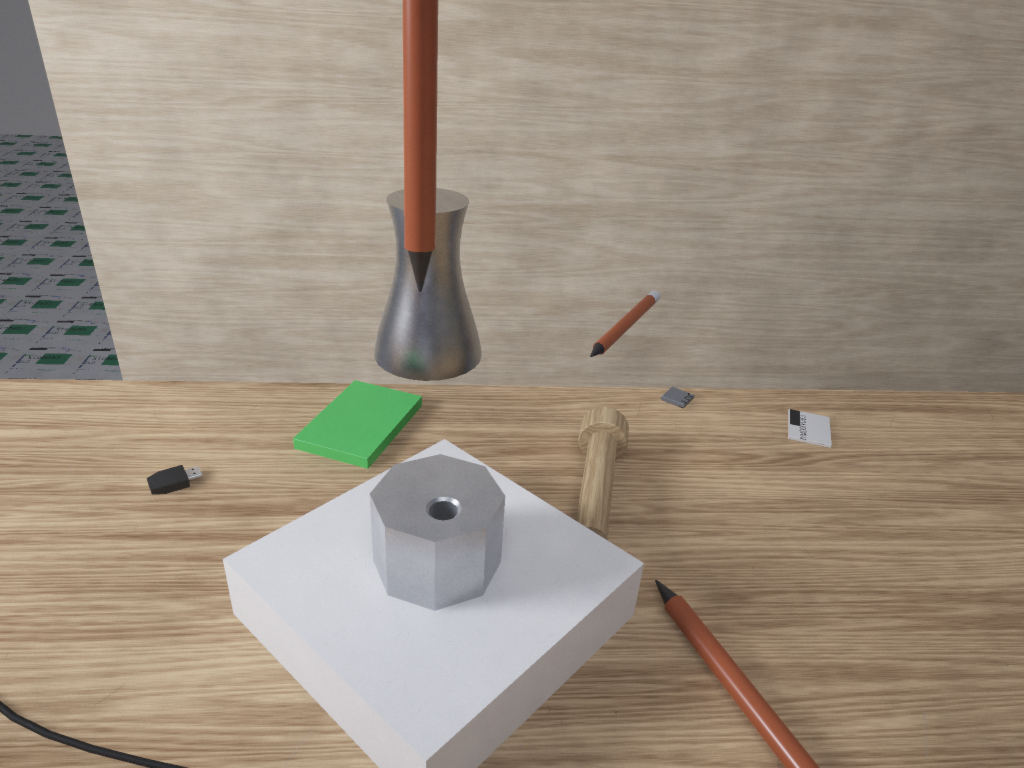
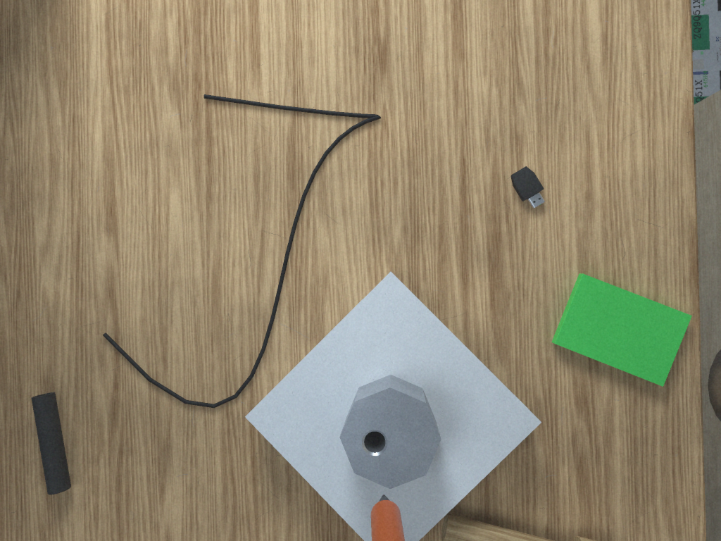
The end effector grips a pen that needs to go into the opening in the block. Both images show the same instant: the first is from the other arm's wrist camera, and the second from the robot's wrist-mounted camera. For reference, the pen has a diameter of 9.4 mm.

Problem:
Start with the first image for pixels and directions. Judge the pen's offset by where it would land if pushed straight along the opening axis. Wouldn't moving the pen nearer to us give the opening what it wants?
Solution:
Yes

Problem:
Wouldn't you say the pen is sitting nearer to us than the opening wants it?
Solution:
No

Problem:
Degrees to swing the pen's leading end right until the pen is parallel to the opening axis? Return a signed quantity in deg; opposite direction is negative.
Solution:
0

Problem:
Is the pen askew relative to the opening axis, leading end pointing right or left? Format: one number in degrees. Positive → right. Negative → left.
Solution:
0

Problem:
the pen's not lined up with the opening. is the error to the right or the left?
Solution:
to the left

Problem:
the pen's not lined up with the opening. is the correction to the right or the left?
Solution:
to the right

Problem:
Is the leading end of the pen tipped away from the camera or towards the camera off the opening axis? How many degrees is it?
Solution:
towards, 4 degrees

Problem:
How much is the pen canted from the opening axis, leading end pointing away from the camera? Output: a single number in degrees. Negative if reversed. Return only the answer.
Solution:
-4

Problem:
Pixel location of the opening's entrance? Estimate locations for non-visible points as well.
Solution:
(443, 508)

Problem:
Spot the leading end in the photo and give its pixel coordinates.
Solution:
(420, 291)

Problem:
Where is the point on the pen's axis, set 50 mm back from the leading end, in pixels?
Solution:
(420, 124)

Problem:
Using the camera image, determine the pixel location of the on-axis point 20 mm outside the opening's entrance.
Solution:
(444, 464)

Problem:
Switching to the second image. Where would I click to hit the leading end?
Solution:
(383, 495)

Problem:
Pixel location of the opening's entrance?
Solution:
(374, 442)

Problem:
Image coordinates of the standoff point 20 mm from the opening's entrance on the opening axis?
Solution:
(373, 456)

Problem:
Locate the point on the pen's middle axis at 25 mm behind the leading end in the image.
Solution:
(387, 531)

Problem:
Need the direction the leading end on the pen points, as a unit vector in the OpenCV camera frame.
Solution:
[0.00, 0.00, 1.00]

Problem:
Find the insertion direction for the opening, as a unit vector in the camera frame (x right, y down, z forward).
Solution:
[0.06, 0.01, 1.00]

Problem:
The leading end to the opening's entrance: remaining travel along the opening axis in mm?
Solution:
83.0 mm

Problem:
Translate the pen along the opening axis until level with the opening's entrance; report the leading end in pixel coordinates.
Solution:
(387, 426)

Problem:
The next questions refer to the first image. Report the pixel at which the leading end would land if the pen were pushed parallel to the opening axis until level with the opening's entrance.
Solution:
(421, 496)
